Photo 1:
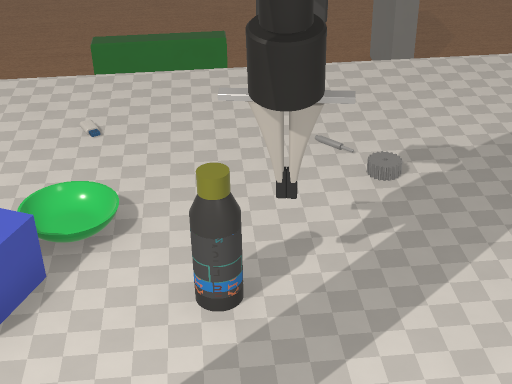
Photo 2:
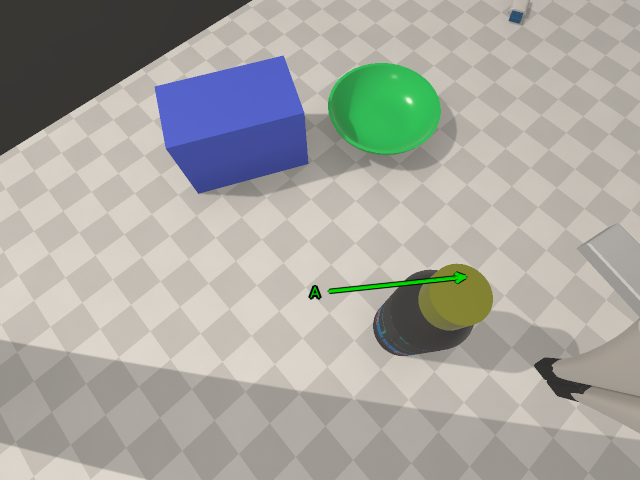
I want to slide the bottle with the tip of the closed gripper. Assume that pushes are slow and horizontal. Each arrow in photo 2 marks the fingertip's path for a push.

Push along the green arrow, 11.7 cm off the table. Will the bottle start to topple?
Yes.

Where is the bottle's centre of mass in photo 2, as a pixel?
(418, 317)
